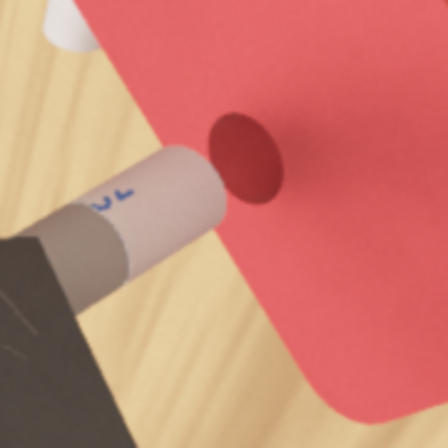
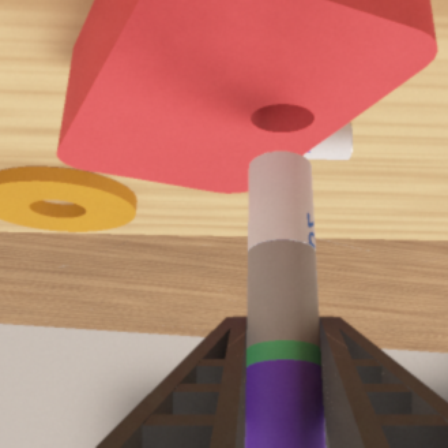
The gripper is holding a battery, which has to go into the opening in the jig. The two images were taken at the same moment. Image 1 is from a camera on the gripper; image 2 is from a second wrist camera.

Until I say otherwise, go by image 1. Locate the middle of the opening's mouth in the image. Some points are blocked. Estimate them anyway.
[244, 159]

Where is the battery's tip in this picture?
[189, 187]

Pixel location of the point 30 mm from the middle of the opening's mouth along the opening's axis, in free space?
[31, 252]

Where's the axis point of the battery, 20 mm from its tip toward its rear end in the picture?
[60, 266]

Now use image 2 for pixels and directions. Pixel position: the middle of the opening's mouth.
[282, 118]

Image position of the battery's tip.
[280, 165]

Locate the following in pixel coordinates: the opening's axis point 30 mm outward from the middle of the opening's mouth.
[285, 293]

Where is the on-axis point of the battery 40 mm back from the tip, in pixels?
[285, 429]

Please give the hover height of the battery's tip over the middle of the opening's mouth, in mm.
9.1 mm

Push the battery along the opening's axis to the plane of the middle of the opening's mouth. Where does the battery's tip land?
[279, 116]

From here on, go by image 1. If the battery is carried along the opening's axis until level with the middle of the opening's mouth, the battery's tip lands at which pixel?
[251, 159]

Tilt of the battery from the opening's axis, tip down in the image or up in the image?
up

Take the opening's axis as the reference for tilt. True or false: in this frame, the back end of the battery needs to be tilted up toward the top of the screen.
True

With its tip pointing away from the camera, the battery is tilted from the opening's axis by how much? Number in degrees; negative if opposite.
+4

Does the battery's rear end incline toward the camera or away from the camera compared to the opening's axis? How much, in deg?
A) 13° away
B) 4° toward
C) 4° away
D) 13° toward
B

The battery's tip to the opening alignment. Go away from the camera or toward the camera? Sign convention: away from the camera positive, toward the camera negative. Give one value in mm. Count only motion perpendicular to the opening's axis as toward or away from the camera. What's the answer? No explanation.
+1.0

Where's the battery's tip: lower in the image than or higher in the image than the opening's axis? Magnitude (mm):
lower, 0.4 mm
